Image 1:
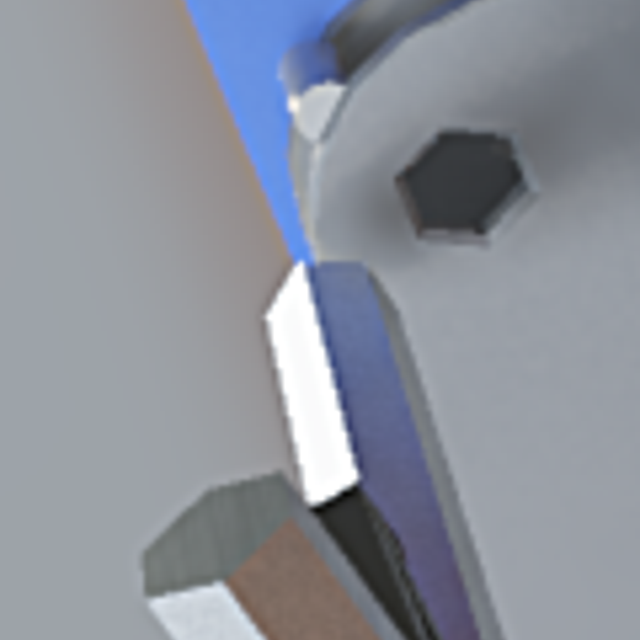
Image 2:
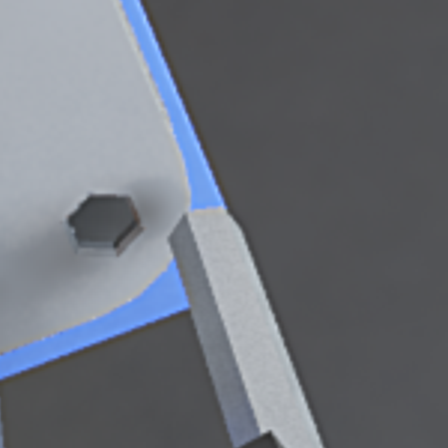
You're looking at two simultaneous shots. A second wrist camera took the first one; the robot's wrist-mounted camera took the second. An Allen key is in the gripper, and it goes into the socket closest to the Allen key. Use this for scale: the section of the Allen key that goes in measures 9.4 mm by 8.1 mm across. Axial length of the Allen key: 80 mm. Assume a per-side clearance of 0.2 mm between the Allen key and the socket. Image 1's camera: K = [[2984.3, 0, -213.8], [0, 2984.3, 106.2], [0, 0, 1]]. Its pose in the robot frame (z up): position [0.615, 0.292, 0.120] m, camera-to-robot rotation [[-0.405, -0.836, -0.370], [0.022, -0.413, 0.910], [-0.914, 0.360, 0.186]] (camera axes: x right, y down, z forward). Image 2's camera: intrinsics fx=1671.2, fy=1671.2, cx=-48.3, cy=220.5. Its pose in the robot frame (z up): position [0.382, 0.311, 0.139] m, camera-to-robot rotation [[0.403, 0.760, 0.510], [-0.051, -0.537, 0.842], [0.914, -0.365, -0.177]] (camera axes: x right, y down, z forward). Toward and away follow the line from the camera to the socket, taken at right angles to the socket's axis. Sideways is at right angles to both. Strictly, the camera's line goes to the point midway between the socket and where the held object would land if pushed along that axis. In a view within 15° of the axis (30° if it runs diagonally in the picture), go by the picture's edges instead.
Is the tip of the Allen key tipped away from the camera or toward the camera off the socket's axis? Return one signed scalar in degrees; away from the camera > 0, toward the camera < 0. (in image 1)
5
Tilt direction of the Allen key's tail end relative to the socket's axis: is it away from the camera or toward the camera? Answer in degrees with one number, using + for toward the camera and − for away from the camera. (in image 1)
5
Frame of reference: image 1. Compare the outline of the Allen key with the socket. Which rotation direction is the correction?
Clockwise
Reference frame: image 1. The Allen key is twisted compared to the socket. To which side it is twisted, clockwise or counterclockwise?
Counterclockwise
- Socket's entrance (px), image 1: [467, 186]
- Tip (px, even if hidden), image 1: [332, 309]
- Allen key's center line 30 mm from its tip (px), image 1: [384, 499]
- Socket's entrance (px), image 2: [102, 225]
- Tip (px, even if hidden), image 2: [203, 231]
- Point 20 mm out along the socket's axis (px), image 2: [123, 312]
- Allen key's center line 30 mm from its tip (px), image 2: [258, 390]
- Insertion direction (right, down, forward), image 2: [-0.05, -0.54, 0.84]
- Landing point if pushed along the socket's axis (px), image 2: [189, 190]
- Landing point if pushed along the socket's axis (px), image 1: [313, 247]
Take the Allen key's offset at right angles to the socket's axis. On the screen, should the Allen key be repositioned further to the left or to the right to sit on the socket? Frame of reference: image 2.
It should be repositioned further to the left.
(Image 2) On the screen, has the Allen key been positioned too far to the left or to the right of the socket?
It has been positioned too far to the right.
